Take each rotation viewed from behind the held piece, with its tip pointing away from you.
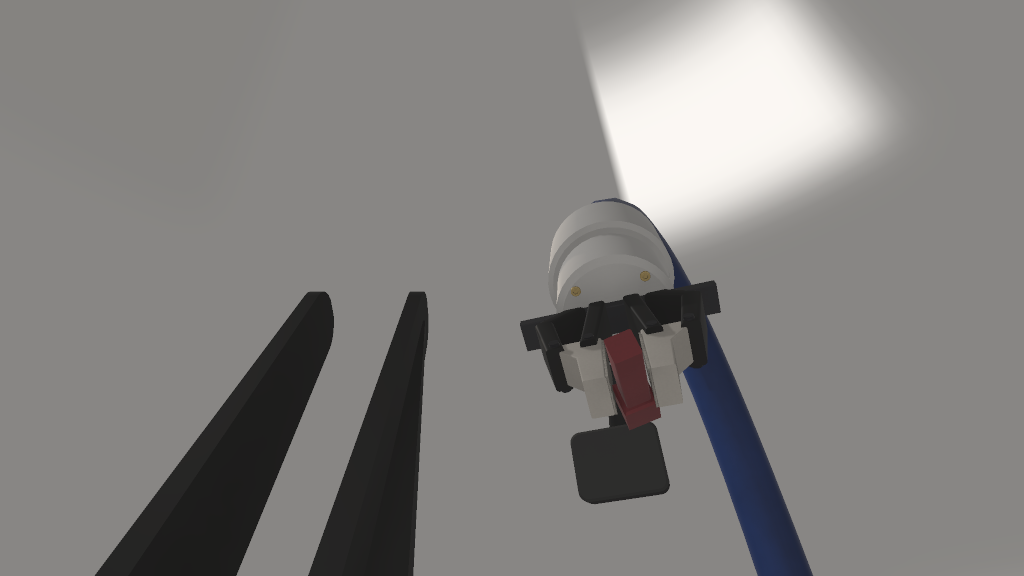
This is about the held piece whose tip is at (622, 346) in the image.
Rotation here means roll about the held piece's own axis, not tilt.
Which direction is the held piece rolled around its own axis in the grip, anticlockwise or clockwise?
Clockwise
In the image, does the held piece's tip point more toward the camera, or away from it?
Toward
